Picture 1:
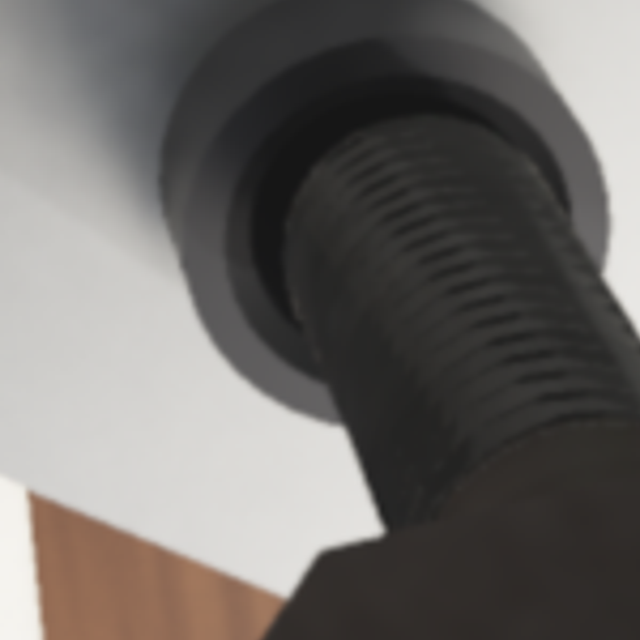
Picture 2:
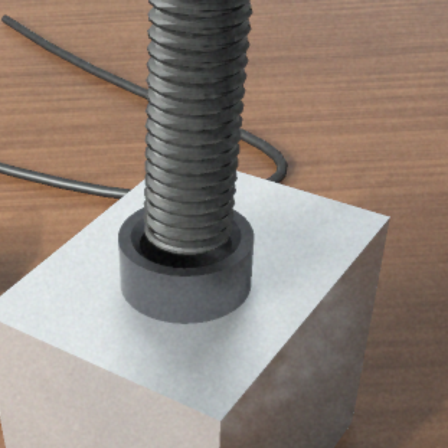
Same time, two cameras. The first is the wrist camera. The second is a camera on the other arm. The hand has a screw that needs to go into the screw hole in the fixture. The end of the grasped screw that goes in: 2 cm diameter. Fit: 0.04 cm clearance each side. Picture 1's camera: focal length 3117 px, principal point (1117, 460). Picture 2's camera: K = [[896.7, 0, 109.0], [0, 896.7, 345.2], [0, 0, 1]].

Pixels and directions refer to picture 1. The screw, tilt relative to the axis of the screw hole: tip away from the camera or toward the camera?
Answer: away
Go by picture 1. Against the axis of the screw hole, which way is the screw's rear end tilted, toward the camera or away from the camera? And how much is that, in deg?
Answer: 3 degrees toward
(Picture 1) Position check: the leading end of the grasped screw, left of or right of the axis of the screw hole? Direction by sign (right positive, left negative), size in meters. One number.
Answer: +0.0011
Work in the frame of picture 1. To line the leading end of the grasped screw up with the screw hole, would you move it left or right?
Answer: left
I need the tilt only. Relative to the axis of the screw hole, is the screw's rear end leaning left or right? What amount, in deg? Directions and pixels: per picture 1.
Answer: 0 degrees
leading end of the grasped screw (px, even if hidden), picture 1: (420, 241)
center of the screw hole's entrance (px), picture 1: (402, 239)
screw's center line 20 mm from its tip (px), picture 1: (471, 341)
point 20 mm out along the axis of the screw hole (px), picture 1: (456, 349)
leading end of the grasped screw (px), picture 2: (187, 231)
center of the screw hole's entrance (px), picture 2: (185, 235)
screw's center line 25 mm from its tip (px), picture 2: (193, 129)
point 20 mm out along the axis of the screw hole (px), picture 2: (186, 156)
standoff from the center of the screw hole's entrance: 0.0017 m
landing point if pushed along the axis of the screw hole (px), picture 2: (187, 237)
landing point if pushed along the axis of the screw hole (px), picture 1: (416, 233)
